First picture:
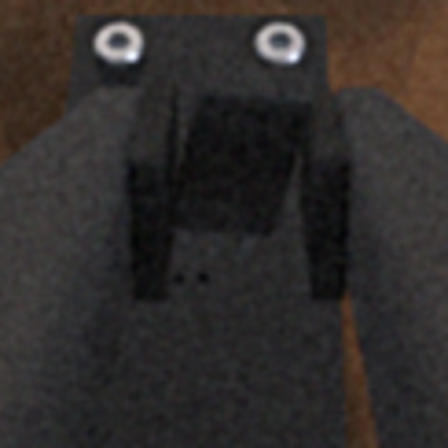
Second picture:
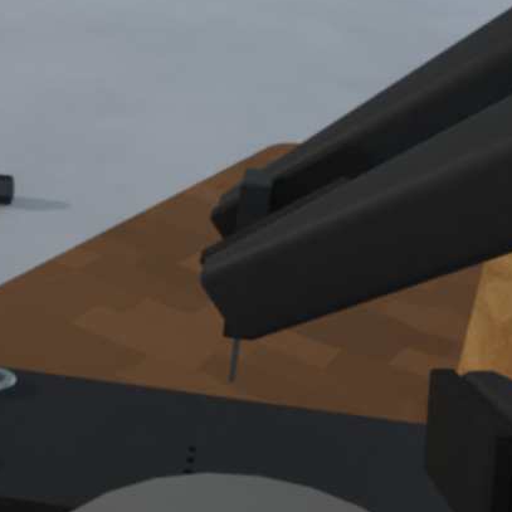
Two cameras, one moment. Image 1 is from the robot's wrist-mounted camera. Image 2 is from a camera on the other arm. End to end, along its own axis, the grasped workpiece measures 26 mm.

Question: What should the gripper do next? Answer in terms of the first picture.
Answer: Swing the grasped workpiece's tail end 8° to the left, pivoting on its tip. Move the grasped workpiece 3.5 mm to the left and 4.4 mm further from the camera. Then guide it straight in.
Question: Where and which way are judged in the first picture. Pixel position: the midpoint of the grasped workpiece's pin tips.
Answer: [213, 253]
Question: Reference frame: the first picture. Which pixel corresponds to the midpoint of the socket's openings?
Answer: [178, 278]
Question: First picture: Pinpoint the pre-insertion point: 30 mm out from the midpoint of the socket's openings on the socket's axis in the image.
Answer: [164, 97]
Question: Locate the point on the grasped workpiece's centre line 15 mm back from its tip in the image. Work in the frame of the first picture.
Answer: [236, 161]
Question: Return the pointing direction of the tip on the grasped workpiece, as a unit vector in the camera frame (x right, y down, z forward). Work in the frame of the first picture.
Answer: [-0.14, 0.63, 0.77]
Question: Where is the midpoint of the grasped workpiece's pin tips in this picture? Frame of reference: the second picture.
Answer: [233, 372]
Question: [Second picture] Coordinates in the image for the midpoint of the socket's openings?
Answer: [190, 459]
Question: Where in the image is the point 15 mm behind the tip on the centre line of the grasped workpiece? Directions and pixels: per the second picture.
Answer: [246, 262]
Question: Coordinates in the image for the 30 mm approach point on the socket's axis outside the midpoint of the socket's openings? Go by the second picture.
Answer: [211, 255]
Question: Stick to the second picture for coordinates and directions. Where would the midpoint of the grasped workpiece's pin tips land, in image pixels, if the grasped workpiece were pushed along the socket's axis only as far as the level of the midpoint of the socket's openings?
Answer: [223, 447]
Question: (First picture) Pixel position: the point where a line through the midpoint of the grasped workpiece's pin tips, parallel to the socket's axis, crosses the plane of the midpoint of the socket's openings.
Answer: [215, 314]
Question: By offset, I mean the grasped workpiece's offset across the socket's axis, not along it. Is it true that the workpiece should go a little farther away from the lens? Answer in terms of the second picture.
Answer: No
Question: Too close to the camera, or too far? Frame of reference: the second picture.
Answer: Too far.
